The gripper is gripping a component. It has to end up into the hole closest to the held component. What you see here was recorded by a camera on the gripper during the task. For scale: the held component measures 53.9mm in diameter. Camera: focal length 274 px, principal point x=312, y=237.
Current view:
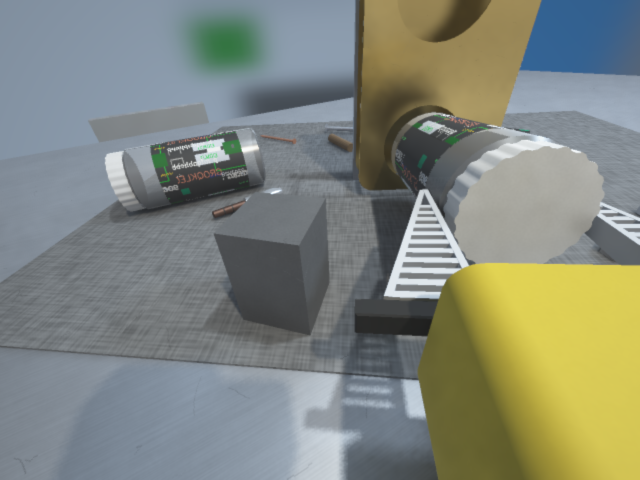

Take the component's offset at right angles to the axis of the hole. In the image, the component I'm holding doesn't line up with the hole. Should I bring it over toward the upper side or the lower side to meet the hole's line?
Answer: upper

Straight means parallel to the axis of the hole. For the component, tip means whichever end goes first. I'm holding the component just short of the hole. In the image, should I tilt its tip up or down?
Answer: Up

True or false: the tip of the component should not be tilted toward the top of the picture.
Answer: False

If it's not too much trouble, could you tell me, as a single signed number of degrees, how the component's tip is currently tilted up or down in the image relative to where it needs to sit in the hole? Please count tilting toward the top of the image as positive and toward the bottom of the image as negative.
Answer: -8°

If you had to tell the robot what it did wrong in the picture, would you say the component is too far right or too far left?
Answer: I'd say it's too far right.
